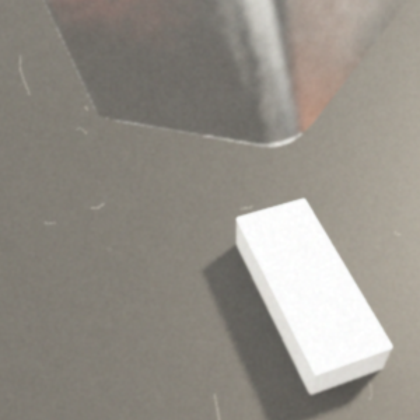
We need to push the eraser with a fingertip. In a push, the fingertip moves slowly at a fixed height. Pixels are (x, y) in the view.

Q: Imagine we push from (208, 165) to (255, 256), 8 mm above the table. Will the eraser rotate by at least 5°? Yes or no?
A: Yes
